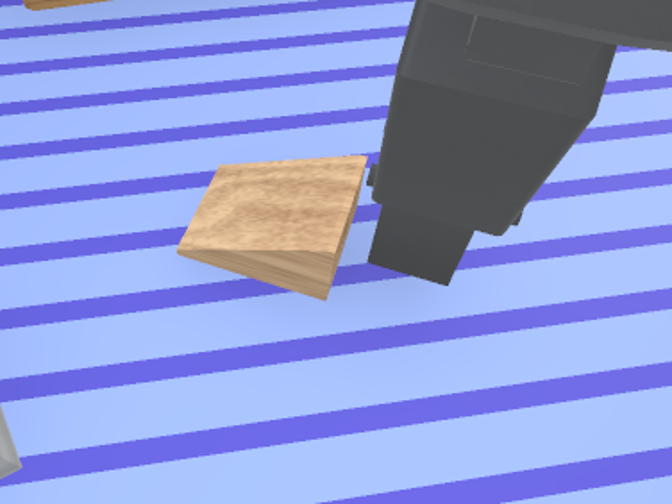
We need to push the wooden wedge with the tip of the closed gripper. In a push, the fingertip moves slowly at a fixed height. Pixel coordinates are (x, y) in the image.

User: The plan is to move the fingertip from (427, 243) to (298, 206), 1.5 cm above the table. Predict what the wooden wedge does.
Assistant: It slides along with almost no turn.
